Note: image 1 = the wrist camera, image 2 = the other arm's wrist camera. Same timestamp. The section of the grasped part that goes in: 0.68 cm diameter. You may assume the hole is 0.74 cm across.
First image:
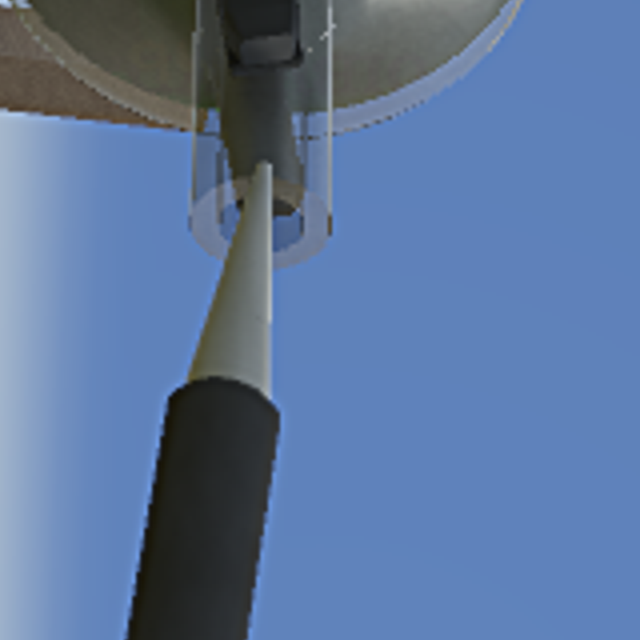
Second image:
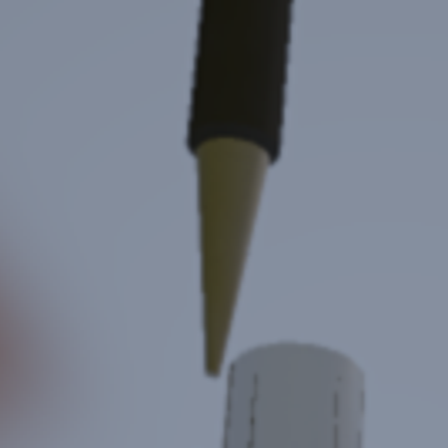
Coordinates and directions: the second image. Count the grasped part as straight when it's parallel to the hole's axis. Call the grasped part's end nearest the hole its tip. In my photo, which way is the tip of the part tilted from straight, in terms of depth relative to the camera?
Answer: Away from the camera

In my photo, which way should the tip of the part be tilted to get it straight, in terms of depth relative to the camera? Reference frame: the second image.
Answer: Toward the camera

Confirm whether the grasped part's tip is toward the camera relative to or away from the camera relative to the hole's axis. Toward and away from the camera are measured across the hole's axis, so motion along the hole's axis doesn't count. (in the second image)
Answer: away
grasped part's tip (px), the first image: (264, 167)
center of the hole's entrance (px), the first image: (261, 225)
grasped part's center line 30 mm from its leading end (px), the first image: (209, 501)
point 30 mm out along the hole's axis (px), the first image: (257, 543)
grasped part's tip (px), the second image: (212, 375)
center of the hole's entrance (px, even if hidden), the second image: (296, 377)
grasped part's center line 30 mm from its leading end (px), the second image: (240, 76)
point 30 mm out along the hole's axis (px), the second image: (313, 102)
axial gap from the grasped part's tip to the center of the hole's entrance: 0.4 mm
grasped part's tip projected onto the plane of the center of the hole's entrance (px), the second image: (212, 379)
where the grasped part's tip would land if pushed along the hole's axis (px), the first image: (264, 163)
